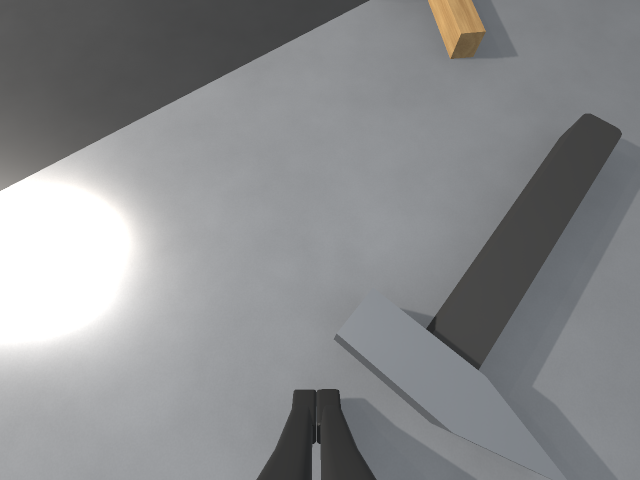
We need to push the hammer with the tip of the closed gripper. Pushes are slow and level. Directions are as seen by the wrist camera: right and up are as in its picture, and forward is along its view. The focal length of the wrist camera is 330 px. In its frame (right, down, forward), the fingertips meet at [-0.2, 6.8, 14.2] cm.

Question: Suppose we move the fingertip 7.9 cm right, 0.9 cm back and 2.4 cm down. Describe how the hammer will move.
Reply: It slides along with almost no turn.

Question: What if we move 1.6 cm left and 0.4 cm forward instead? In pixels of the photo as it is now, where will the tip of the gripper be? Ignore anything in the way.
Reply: [280, 393]

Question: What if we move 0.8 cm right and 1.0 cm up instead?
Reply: [334, 374]

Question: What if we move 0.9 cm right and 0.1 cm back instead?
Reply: [337, 399]

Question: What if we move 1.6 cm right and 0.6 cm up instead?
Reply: [352, 385]

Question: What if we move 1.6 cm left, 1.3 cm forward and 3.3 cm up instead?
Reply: [282, 314]
